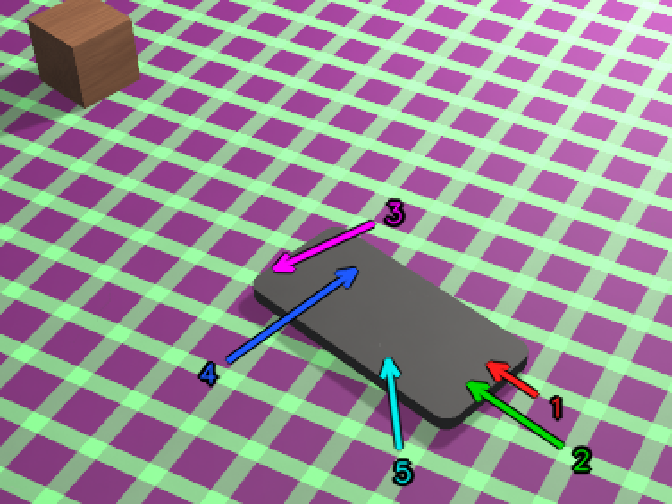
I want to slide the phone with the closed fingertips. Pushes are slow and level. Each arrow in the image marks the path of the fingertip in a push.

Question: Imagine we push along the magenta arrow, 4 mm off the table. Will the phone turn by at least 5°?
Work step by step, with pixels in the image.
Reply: The push goes from (371, 224) to (276, 268).
In the image, it goes mostly left.
The center of mass is at (387, 321).
The push's line passes above the center of mass.
Pushing left, above the center of mass, turns it counterclockwise.
Answer: Yes
